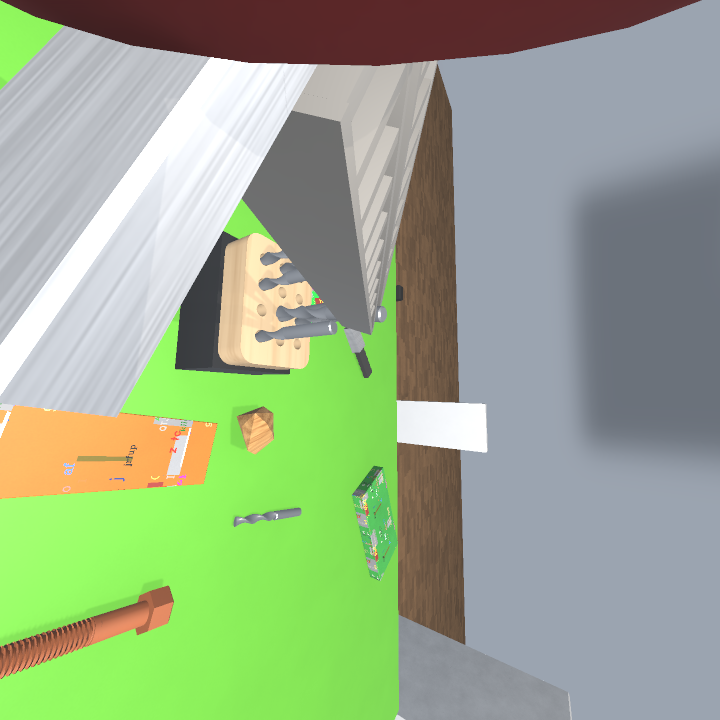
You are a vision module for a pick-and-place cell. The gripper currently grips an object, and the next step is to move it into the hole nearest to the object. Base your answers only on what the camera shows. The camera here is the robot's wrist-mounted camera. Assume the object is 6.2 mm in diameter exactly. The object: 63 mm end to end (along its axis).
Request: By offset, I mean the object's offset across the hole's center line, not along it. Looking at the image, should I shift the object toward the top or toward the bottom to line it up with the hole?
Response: Shift it toward the top of the image.
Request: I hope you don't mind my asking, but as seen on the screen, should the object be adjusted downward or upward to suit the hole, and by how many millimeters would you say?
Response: Upward, 2.1 mm
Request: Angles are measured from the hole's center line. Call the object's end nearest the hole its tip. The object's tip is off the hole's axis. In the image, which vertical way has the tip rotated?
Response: Up
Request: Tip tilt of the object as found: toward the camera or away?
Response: As found, the tip is tilted 7° away from the camera.
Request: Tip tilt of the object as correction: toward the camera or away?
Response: As correction, the tip should be tilted 7° toward the camera.
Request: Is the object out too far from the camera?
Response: Yes
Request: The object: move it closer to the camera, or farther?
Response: Closer
